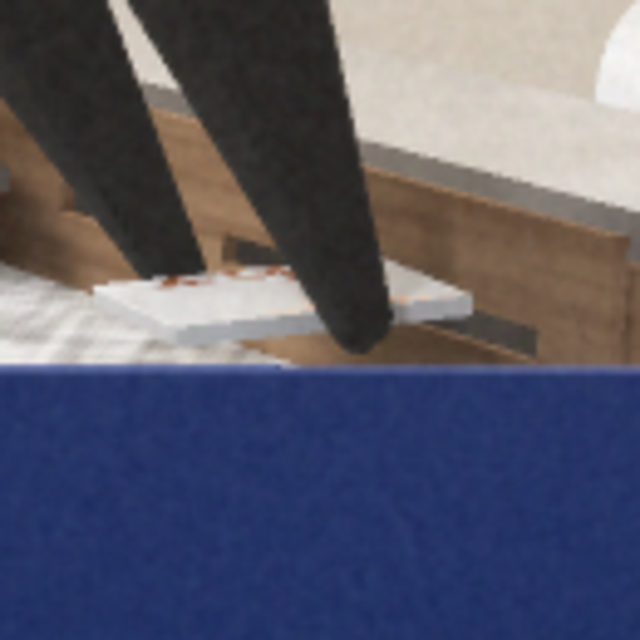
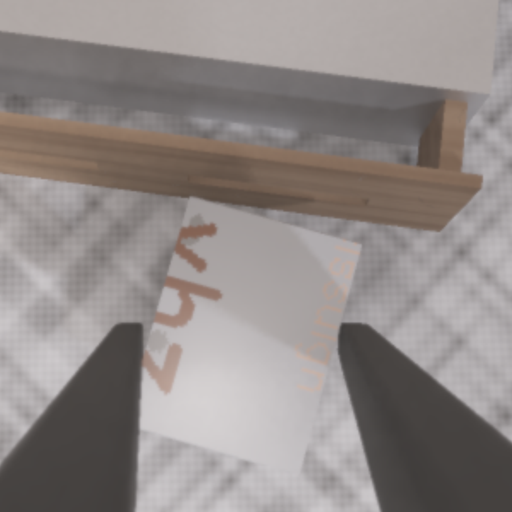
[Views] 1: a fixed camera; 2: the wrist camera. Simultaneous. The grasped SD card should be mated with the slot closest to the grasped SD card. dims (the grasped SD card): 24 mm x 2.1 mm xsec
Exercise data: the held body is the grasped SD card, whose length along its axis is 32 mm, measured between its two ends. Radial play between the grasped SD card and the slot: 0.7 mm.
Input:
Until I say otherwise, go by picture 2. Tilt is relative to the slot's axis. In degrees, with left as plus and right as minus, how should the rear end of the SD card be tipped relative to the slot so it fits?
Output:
-8.4°
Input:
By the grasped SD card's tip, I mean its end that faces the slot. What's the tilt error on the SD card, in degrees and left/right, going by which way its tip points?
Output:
8.4° right
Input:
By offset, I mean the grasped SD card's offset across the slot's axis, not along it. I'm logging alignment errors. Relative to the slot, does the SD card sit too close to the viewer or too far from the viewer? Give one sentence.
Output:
It sits too close to the viewer.
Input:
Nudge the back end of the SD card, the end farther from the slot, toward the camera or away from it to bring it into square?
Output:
Toward the camera
